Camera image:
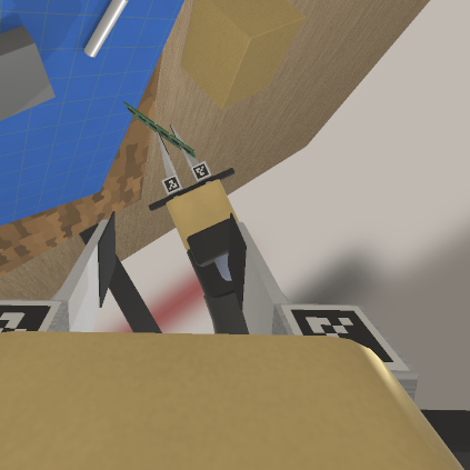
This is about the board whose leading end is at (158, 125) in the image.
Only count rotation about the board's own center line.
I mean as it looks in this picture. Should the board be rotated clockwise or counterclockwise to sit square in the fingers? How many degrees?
30 degrees clockwise

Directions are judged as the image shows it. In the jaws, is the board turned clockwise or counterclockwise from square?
Counterclockwise
